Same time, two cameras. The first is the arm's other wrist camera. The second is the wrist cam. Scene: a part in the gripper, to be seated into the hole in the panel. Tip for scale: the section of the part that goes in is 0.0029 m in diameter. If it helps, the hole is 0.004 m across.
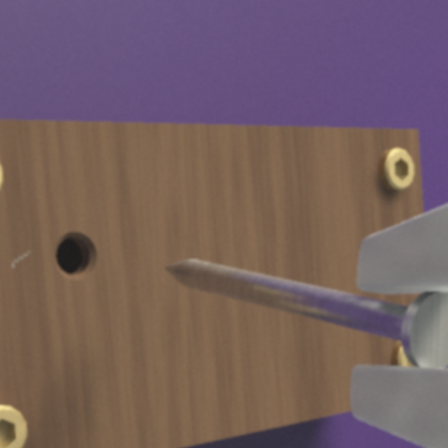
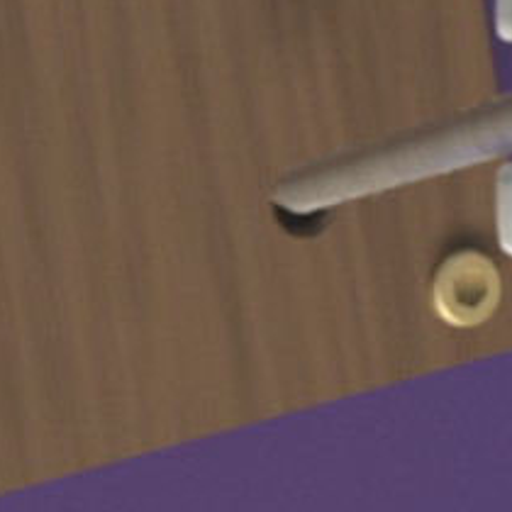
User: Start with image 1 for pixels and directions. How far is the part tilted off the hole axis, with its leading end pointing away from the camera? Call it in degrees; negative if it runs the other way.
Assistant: 1
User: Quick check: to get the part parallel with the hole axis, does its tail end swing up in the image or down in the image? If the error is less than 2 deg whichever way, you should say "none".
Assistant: up
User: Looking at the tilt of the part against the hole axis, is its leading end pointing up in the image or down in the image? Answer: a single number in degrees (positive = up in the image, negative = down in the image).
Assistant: 9
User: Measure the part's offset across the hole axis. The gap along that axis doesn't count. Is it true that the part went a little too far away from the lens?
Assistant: Yes
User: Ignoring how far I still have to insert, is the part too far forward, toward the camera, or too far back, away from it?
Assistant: It's too far back.
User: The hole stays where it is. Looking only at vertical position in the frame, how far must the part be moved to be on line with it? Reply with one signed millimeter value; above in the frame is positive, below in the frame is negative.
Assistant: +1.7 mm
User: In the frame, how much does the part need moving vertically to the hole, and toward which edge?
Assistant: 1.7 mm, toward the top edge
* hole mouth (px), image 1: (75, 256)
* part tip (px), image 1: (166, 267)
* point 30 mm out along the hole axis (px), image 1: (256, 245)
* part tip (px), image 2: (273, 196)
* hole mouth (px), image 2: (305, 201)
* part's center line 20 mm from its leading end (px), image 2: (408, 154)
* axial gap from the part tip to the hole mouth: 8.3 mm
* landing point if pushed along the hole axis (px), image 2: (227, 191)
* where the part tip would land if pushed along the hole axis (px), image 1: (122, 269)
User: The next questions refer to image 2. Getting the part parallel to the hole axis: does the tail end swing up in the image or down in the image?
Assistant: down
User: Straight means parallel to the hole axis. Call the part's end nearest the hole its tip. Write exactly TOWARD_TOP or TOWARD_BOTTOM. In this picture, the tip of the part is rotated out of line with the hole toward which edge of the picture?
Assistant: TOWARD_BOTTOM
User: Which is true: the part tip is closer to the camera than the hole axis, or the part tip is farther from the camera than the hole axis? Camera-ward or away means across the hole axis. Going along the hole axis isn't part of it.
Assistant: closer
